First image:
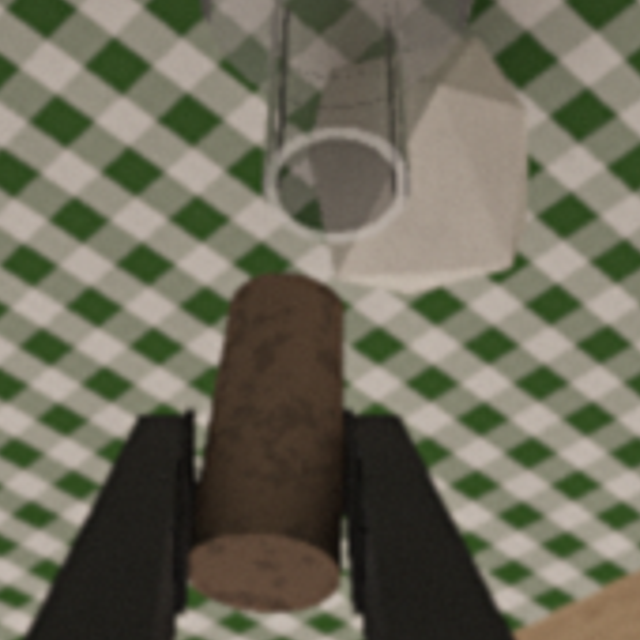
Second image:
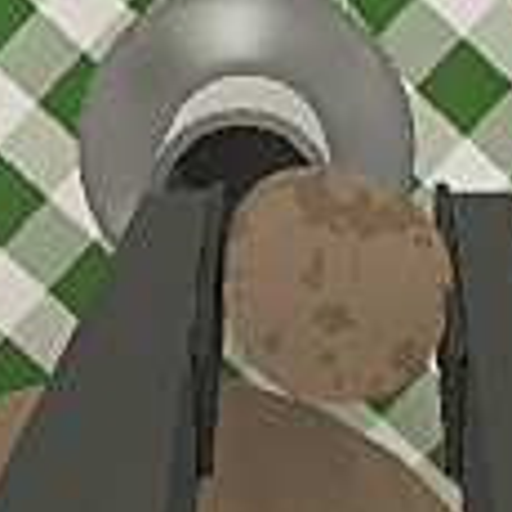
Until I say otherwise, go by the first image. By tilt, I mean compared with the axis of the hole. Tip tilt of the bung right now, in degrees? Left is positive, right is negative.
-3°

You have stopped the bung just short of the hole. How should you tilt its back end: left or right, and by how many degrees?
Right, 3°

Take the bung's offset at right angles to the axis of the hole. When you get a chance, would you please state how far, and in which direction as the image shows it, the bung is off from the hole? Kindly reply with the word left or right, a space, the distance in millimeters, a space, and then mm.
left 5 mm

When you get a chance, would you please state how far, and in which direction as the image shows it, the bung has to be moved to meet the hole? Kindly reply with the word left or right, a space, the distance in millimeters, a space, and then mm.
right 5 mm

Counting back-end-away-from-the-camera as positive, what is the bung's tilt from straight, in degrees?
5 degrees

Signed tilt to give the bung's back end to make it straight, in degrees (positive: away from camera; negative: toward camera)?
-5°

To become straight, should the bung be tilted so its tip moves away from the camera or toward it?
It should be tilted so its tip moves away from the camera.
